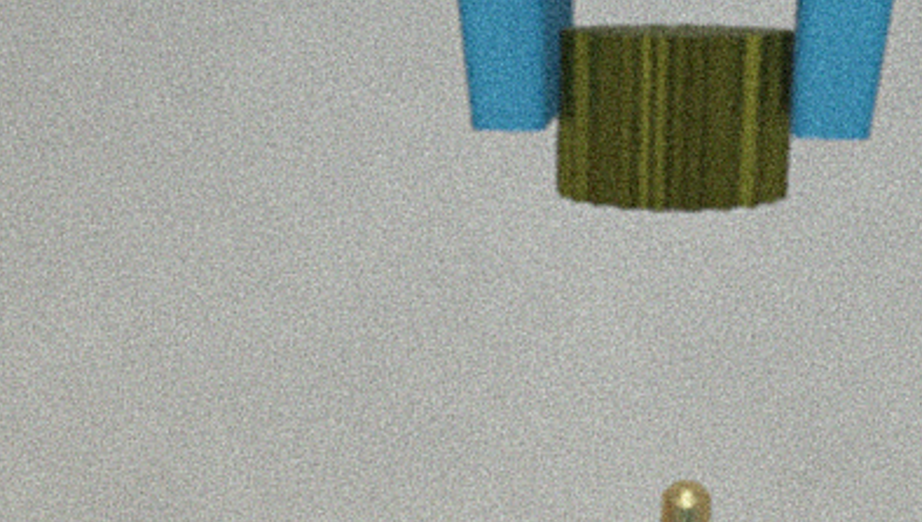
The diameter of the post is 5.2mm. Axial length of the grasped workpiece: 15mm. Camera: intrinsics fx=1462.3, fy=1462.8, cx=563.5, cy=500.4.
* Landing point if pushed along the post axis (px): (662, 472)
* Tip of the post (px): (686, 486)
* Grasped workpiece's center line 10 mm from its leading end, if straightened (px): (675, 86)
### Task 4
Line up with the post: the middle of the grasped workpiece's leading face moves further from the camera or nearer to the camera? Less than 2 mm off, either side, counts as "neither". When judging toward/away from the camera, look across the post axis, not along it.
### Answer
Nearer
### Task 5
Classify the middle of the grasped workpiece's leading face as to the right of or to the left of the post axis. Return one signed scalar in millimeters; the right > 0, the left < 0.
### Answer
-2.5
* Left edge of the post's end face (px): (671, 485)
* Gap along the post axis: 29.2 mm
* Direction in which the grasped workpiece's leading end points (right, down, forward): [0.00, 0.94, 0.35]
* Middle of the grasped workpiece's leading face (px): (671, 193)
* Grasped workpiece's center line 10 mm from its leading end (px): (674, 85)
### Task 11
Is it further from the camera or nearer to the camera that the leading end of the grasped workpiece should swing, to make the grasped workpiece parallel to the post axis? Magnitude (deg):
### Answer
Further, 4 deg
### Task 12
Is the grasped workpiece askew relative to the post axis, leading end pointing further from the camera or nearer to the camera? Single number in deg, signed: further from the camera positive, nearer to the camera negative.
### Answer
-4
